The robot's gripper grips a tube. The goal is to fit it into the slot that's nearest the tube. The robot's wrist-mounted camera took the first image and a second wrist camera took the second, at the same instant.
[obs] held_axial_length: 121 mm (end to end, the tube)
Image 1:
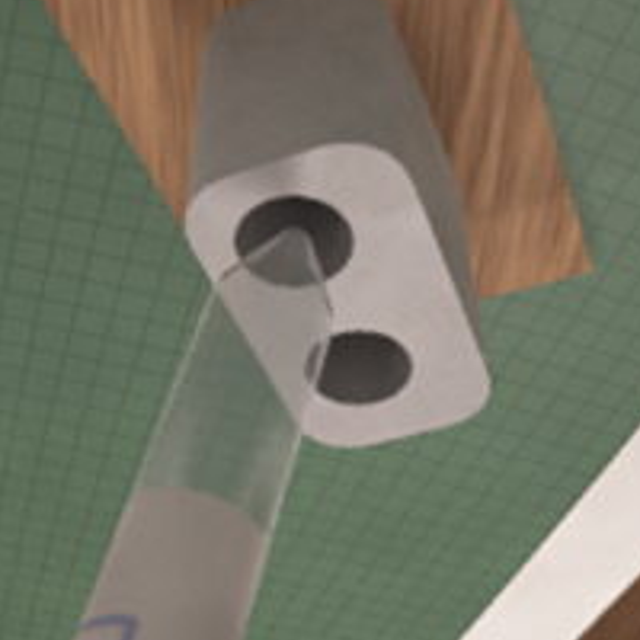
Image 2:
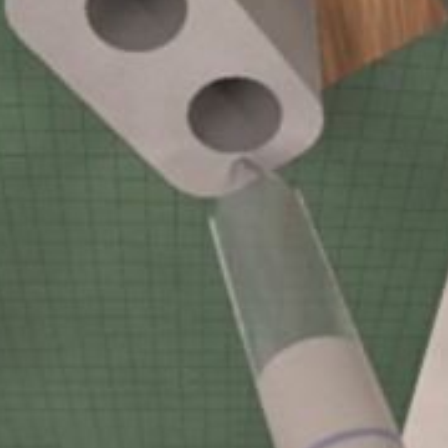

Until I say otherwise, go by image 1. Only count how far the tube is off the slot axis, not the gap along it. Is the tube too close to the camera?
Yes.
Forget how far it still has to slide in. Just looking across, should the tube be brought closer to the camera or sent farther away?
farther away
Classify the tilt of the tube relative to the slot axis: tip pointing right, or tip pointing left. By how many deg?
12° right
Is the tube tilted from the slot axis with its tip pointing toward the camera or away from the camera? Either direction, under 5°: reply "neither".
neither
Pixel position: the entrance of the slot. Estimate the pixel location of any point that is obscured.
[294, 243]
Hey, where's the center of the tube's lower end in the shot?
[296, 239]
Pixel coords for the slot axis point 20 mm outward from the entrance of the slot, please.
[293, 323]
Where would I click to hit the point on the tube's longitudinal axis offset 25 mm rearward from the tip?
[259, 345]
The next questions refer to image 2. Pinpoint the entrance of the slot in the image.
[234, 116]
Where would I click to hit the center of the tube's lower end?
[241, 166]
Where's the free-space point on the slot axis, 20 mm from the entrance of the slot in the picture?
[232, 176]
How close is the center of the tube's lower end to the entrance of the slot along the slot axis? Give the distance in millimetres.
8 mm
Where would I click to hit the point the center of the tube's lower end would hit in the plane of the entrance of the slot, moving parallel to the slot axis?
[241, 142]
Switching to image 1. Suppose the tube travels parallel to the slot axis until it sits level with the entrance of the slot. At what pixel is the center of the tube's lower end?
[296, 209]
